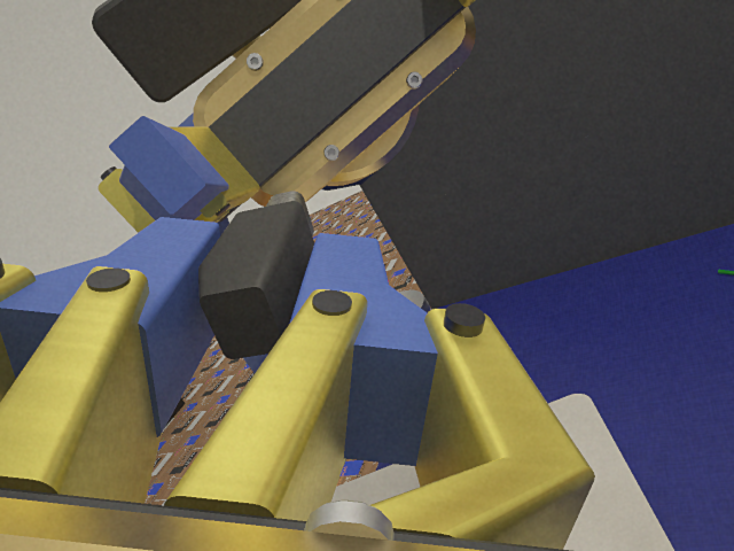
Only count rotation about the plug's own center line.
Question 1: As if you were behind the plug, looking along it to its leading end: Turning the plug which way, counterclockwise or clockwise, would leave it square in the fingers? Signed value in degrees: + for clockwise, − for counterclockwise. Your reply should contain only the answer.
18
